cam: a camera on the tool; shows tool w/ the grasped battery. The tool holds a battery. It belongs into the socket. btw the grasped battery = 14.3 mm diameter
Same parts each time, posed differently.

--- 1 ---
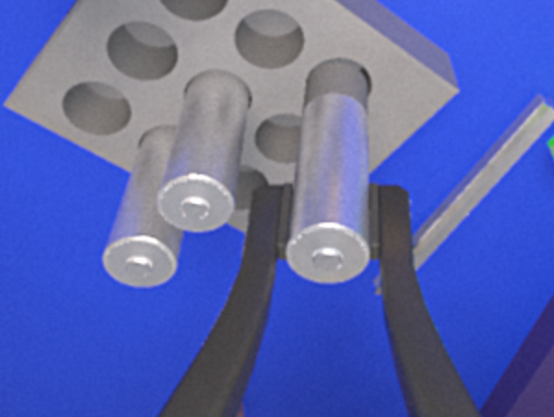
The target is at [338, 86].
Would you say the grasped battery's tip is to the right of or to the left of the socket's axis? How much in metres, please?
Left, 0.0005 m
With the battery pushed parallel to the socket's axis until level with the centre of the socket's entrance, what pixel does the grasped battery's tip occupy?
[336, 86]
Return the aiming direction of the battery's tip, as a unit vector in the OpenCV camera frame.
[0.00, -0.53, 0.85]
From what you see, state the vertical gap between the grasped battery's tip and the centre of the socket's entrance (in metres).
0.0007 m

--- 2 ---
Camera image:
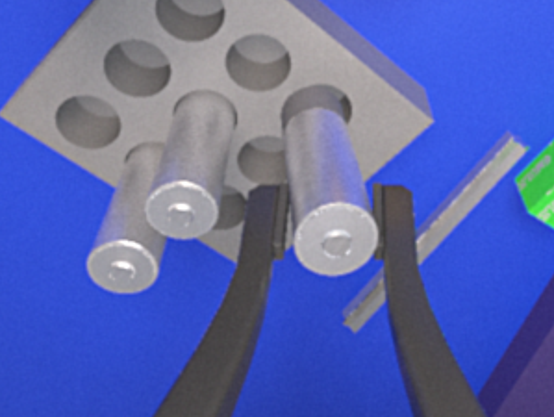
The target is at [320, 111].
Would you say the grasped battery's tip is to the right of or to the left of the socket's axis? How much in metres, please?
Left, 0.0022 m
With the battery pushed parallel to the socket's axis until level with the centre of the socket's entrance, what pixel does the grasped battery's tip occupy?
[311, 99]
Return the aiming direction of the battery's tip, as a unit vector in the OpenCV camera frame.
[-0.15, -0.35, 0.92]
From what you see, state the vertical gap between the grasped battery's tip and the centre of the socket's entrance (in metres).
0.0066 m

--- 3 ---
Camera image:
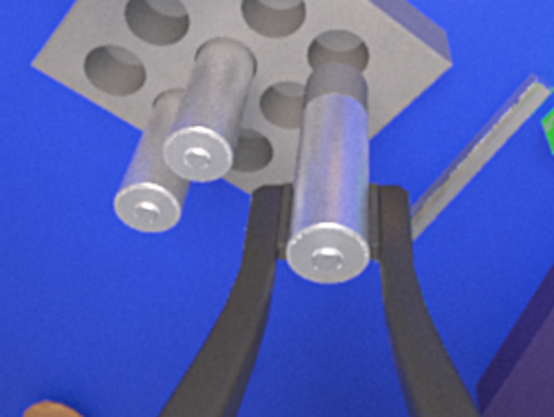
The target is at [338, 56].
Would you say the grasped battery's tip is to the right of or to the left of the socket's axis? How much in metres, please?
0.0000 m
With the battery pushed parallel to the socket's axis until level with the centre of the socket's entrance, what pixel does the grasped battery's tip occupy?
[338, 56]
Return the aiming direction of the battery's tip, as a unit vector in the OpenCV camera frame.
[0.00, -0.53, 0.85]
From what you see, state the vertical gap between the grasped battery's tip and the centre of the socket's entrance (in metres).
0.0136 m

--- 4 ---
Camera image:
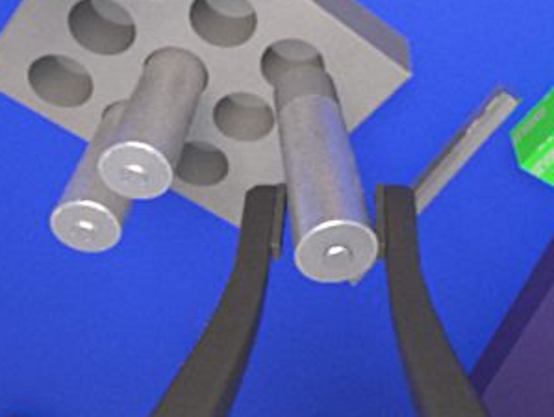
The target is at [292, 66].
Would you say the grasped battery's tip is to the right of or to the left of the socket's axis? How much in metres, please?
Right, 0.0035 m
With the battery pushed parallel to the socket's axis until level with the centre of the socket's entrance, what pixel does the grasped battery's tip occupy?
[306, 74]
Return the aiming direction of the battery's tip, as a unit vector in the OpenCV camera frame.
[-0.18, -0.51, 0.84]
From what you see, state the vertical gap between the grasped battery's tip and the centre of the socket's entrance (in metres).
0.0069 m

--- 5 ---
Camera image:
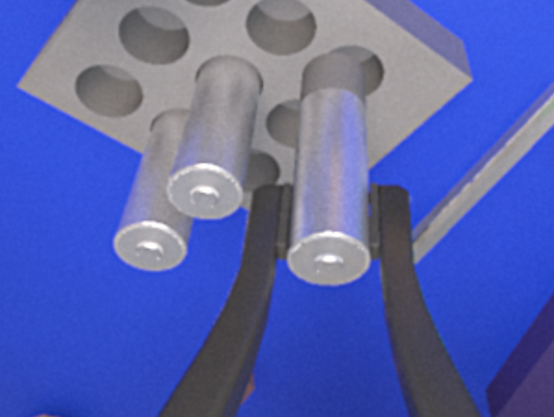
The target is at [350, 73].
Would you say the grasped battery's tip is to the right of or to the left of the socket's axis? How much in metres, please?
Left, 0.0039 m
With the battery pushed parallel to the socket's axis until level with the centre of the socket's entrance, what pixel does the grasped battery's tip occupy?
[333, 73]
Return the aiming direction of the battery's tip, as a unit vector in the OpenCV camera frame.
[-0.02, -0.61, 0.79]
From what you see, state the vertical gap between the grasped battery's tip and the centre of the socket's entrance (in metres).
0.0012 m

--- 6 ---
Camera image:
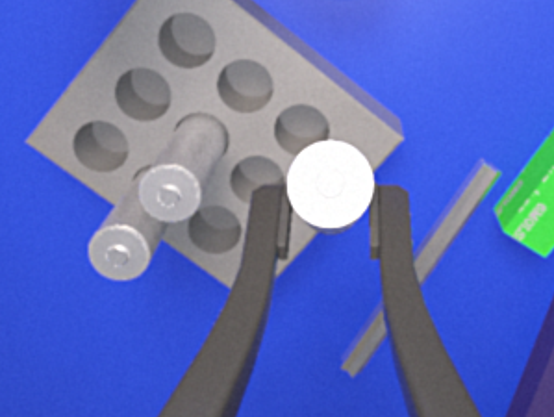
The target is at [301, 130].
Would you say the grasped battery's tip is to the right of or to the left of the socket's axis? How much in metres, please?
Right, 0.0097 m
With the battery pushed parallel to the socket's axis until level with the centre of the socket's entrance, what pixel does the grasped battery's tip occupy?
[334, 151]
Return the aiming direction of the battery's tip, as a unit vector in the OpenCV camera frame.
[-0.04, 0.27, 0.96]
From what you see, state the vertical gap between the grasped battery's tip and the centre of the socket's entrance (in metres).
0.0319 m

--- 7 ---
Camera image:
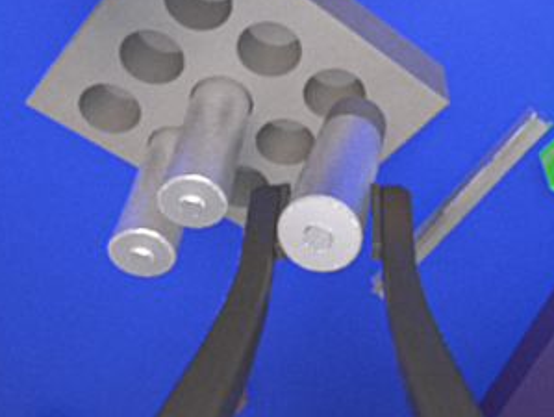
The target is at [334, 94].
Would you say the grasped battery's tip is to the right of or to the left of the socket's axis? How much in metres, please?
Right, 0.0054 m
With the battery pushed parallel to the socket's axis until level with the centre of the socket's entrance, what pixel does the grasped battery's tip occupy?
[356, 101]
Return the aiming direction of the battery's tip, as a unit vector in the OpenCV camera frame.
[0.12, -0.28, 0.95]
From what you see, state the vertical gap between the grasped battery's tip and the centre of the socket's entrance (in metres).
0.0092 m

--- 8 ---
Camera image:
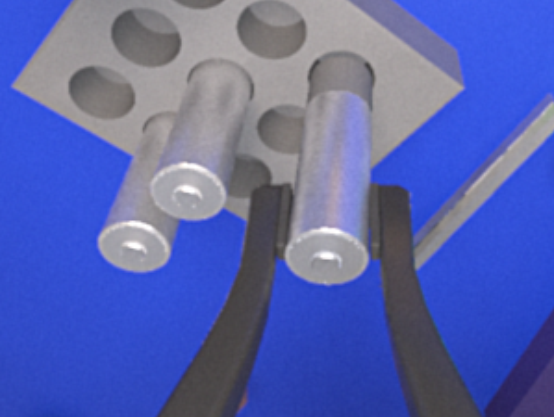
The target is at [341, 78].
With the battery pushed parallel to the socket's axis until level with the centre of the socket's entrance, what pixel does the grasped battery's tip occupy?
[341, 80]
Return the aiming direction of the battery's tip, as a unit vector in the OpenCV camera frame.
[0.03, -0.58, 0.82]
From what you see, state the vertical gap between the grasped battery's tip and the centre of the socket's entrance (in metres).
0.0004 m
